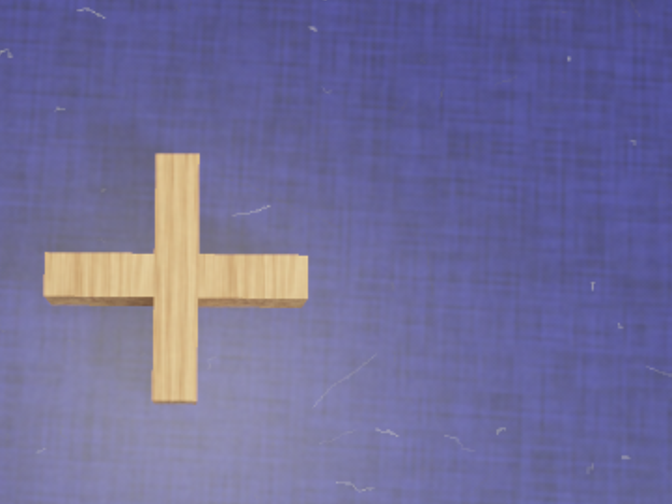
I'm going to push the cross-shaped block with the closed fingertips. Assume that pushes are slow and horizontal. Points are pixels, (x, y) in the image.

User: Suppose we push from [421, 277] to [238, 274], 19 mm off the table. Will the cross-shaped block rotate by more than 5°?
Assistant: No
